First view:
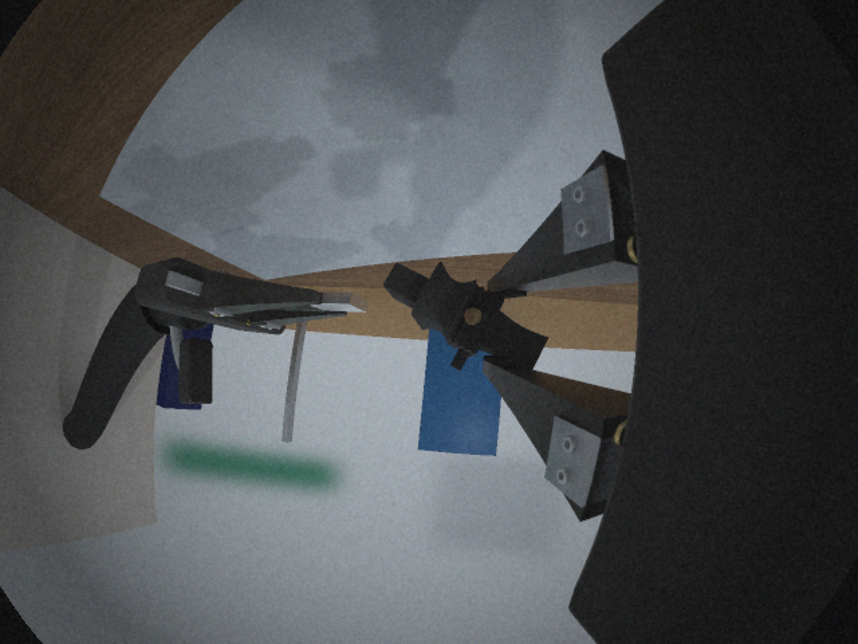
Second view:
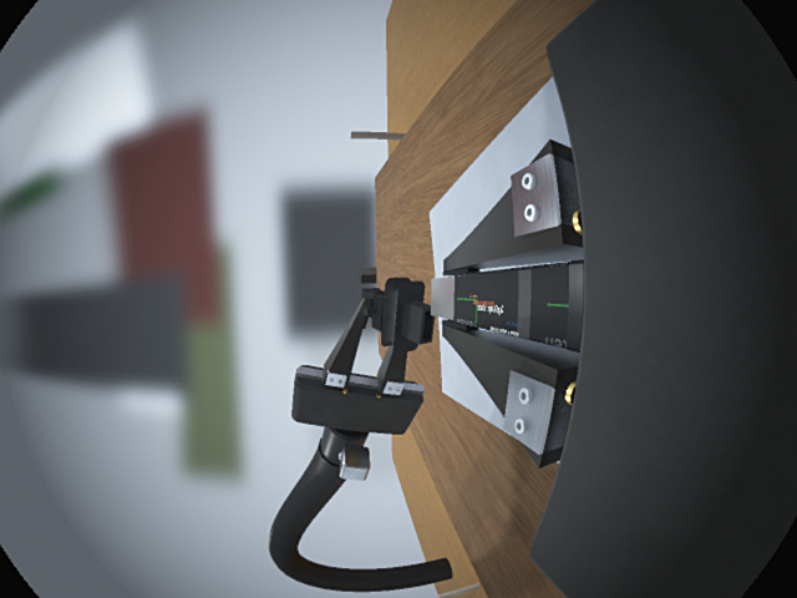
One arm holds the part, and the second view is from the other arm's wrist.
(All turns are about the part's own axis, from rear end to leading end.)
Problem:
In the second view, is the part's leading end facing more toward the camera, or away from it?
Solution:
Toward

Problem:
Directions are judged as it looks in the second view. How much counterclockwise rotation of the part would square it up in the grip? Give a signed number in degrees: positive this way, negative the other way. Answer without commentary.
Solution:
-11
